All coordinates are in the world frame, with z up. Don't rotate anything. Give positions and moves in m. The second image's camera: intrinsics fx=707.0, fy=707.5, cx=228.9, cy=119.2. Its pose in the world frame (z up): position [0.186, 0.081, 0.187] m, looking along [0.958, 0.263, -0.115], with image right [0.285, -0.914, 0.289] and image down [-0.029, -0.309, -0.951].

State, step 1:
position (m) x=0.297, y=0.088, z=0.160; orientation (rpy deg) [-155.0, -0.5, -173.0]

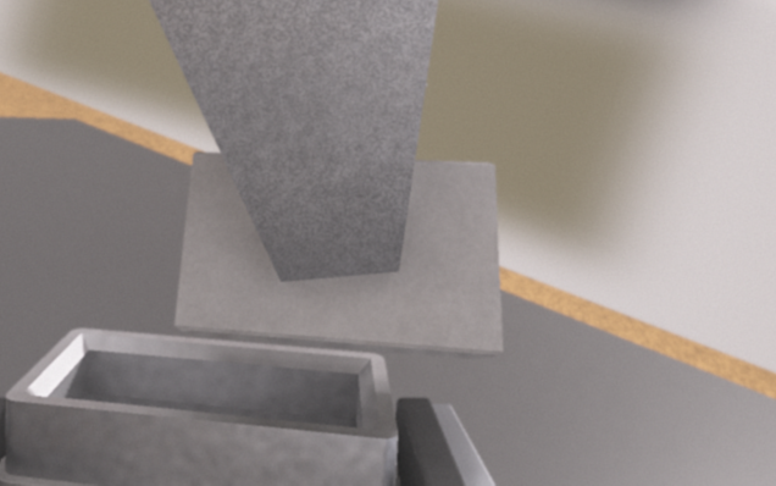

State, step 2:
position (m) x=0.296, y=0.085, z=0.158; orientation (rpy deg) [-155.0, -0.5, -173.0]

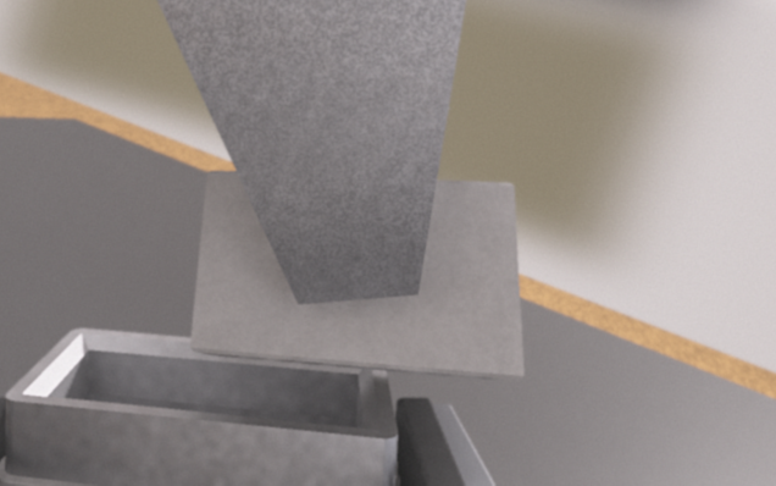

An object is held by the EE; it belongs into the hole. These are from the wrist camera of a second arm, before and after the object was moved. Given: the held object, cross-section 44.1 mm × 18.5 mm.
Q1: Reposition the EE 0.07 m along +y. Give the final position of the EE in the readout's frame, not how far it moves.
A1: x=0.296, y=0.155, z=0.158
